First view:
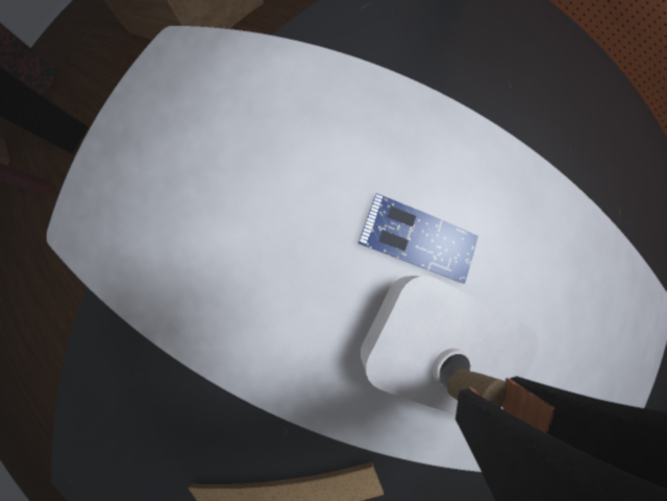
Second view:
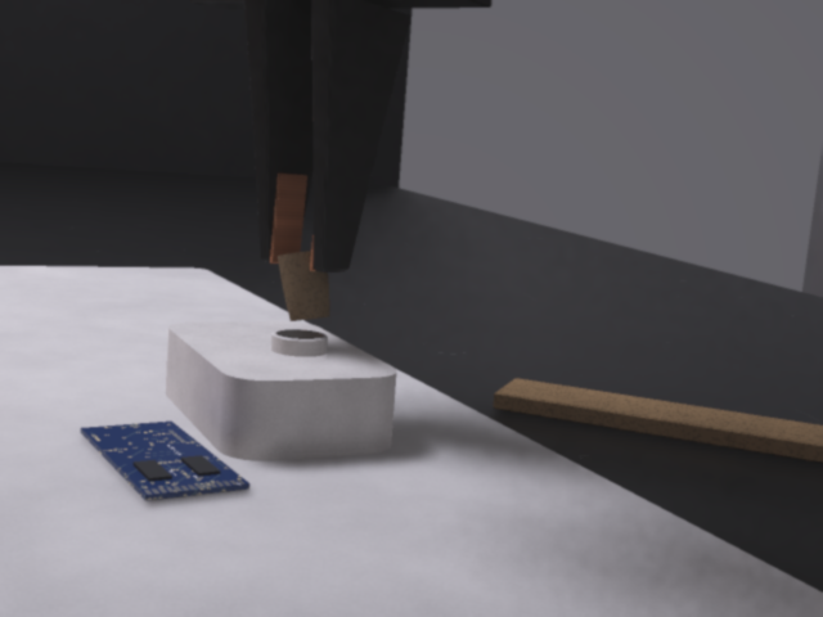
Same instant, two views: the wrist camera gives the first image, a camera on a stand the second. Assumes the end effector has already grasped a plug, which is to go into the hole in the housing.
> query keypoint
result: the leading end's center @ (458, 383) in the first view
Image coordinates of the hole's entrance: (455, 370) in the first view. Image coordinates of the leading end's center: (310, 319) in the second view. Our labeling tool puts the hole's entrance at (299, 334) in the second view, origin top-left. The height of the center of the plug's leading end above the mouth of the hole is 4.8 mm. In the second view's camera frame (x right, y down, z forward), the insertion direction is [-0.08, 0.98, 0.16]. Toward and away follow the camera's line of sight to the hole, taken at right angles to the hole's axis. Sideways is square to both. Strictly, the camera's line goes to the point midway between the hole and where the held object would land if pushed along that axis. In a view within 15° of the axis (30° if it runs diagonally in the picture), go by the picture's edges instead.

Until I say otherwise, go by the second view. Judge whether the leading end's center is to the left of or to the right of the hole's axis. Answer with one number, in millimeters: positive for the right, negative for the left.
3

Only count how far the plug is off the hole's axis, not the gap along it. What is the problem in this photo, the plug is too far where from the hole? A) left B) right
B

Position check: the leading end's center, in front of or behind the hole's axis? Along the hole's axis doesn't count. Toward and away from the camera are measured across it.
Behind

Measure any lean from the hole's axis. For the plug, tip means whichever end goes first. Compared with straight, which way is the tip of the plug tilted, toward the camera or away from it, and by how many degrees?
Toward the camera, 10°

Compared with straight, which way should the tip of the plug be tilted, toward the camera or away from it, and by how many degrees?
Away from the camera, 10°

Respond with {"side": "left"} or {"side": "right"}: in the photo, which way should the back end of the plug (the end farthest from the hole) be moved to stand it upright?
{"side": "right"}

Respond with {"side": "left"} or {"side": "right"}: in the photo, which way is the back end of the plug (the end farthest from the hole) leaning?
{"side": "left"}
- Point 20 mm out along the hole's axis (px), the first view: (475, 385)
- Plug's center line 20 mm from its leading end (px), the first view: (489, 397)
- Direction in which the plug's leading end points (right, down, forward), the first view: [-0.26, 0.09, 0.96]
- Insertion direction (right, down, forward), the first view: [-0.01, 0.08, 1.00]
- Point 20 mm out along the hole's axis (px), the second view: (303, 276)
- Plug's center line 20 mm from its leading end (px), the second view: (302, 261)
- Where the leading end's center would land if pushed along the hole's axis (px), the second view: (309, 332)
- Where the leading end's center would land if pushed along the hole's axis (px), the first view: (454, 379)

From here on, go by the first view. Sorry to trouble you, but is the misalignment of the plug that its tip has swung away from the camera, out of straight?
No

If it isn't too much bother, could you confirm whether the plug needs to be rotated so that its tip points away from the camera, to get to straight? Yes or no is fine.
Yes
